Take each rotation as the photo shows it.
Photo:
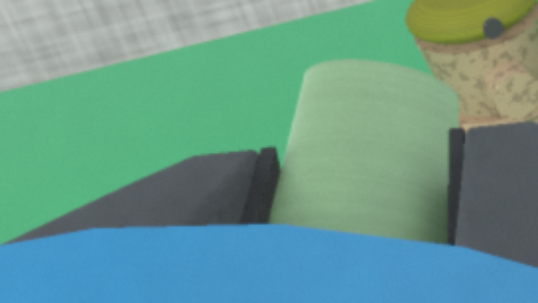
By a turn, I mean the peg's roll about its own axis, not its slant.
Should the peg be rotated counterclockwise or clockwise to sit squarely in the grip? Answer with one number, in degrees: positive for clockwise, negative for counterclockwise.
-17

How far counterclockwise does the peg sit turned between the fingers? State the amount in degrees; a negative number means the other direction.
-17
